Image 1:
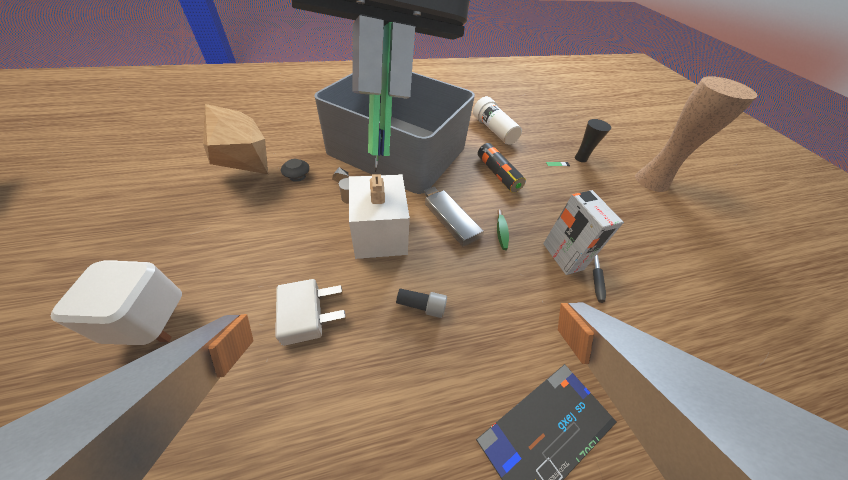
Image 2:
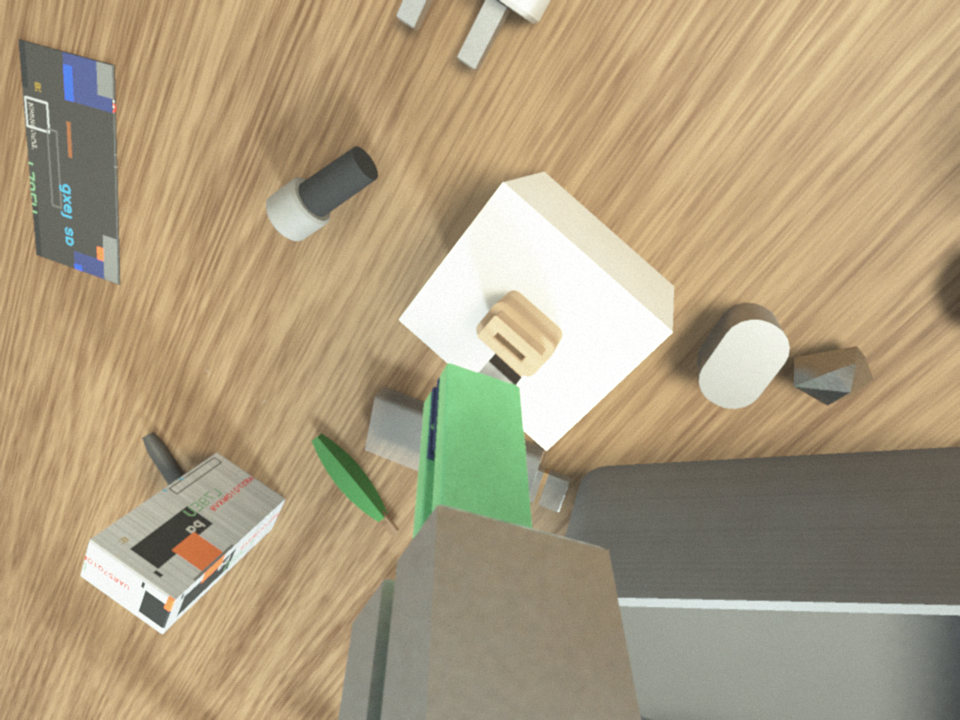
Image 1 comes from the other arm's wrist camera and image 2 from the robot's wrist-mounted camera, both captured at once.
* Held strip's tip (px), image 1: (375, 168)
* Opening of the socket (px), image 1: (376, 180)
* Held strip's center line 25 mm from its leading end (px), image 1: (379, 140)
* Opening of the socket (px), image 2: (509, 346)
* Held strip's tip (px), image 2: (507, 366)
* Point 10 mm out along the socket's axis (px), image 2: (497, 361)
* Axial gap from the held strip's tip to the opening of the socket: 9.6 mm
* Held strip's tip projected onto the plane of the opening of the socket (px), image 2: (518, 352)
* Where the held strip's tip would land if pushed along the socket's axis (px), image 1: (375, 178)
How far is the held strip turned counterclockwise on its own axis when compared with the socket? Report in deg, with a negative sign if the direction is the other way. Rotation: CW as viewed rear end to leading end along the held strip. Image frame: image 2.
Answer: -1
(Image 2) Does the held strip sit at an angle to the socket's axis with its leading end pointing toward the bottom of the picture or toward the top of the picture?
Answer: Up
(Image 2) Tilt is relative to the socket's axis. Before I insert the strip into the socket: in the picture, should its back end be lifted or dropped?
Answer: Lifted
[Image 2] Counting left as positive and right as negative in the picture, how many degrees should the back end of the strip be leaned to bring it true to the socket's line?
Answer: -7°
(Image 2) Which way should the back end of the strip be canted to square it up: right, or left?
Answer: It should be canted right.
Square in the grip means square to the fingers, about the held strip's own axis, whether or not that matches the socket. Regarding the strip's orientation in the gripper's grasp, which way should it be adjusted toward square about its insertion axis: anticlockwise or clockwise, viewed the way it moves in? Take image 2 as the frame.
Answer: Anticlockwise
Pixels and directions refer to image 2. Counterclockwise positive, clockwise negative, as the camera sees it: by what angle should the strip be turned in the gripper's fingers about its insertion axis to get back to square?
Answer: 8°
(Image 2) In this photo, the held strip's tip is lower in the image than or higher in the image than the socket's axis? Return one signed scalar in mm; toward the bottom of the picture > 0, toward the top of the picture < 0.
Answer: 1.1
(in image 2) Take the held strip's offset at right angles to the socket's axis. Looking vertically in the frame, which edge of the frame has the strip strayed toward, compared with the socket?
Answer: The bottom edge
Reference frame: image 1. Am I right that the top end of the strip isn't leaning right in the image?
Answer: No
